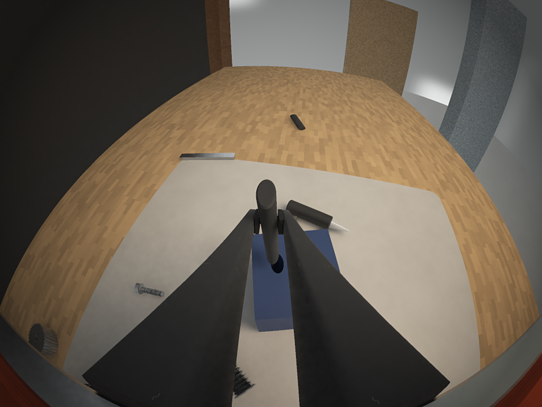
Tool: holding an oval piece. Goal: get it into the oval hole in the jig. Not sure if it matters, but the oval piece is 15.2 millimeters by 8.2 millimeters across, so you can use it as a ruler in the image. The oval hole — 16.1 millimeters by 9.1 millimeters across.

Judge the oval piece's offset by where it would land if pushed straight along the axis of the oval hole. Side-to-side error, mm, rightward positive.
-3.3 mm
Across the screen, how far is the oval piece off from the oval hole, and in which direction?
3.3 mm to the left
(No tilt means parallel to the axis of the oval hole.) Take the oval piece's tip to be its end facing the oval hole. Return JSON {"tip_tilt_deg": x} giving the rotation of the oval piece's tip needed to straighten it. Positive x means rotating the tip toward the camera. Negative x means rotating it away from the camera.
{"tip_tilt_deg": 8.5}
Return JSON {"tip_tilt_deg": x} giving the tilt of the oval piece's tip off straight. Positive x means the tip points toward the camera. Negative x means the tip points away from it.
{"tip_tilt_deg": -8.5}
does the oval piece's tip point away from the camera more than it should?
yes
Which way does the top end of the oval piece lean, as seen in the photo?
Left
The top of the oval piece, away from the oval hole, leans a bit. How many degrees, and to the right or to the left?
2.7° to the left
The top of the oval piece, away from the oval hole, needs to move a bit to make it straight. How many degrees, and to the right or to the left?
2.7° to the right
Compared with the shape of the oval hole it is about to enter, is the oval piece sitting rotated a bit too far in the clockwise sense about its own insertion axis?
Yes
